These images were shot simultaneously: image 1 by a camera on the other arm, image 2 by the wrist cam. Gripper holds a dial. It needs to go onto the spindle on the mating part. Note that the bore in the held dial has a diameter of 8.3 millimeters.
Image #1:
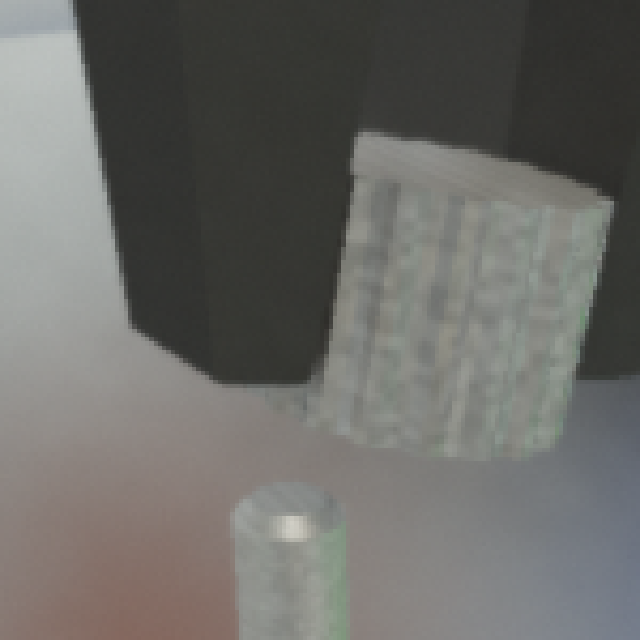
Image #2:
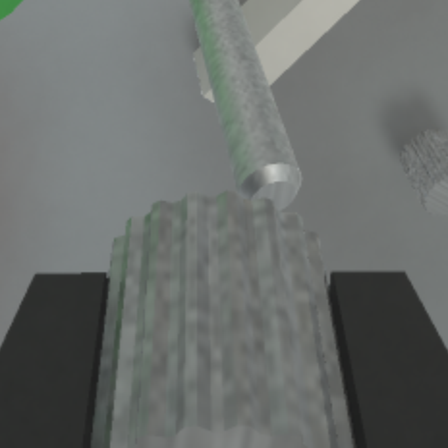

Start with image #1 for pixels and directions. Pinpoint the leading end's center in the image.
(402, 404)
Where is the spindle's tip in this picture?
(288, 498)
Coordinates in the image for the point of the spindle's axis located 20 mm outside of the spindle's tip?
(278, 210)
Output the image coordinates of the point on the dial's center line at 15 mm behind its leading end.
(442, 182)
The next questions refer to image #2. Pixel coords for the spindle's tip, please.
(273, 197)
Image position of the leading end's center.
(216, 261)
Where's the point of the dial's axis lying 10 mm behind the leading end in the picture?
(220, 394)
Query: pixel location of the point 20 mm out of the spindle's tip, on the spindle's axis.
(348, 443)
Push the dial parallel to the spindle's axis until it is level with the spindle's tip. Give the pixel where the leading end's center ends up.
(204, 202)
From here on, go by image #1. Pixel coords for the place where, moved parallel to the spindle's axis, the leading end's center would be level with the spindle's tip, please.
(401, 481)
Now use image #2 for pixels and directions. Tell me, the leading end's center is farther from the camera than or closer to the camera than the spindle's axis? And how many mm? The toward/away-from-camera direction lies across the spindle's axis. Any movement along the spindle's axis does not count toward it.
closer, 3.3 mm
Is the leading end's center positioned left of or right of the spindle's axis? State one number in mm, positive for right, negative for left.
-7.9
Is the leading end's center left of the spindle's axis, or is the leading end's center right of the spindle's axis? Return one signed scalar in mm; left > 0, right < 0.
7.9
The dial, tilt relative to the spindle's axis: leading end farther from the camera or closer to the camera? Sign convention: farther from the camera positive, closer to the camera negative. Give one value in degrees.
2.3
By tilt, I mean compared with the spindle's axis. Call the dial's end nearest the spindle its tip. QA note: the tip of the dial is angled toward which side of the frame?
Right
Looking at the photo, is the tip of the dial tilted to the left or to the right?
To the right.
